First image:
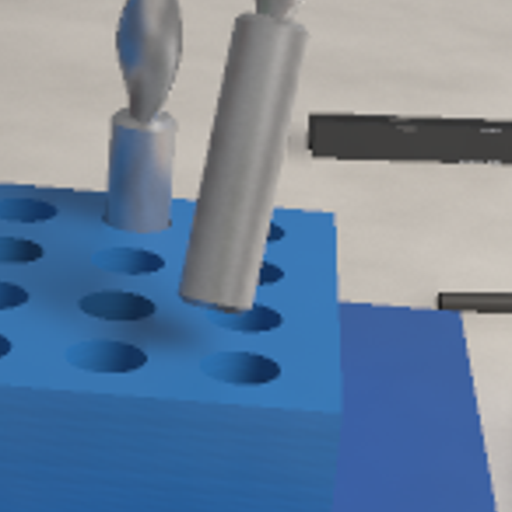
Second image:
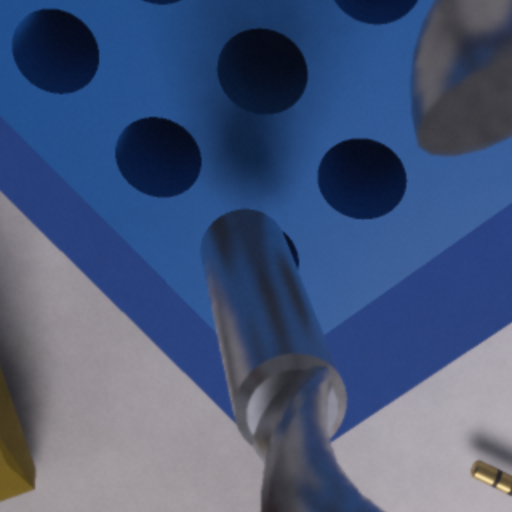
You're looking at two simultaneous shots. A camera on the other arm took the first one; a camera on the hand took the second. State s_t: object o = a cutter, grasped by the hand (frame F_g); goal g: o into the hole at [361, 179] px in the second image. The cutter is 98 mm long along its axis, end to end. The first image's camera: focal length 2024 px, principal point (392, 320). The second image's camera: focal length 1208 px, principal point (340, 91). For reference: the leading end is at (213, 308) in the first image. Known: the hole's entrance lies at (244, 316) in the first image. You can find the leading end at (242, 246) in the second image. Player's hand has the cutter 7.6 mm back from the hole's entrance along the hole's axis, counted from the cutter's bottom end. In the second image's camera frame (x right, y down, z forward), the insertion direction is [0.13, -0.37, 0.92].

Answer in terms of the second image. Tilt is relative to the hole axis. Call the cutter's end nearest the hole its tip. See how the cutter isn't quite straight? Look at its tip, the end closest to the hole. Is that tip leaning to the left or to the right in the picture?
Left

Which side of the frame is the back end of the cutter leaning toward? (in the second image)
Right

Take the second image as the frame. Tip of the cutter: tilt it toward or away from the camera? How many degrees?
Toward, 12°

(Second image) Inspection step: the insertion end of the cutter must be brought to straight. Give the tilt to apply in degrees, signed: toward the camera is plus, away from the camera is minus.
12°

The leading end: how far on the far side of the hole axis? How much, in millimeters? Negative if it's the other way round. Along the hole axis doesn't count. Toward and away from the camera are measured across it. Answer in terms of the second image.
11

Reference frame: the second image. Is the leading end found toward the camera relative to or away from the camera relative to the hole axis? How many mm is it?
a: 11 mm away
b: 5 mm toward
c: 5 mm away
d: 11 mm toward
a

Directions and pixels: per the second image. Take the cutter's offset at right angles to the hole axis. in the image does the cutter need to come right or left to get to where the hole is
right
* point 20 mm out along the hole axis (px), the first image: (254, 198)
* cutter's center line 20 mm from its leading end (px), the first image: (240, 177)
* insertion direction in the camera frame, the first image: [-0.11, 0.92, 0.38]
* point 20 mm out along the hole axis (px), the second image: (343, 251)
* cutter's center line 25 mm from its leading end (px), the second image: (267, 328)
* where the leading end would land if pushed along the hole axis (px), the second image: (253, 219)
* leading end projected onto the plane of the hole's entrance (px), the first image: (209, 354)
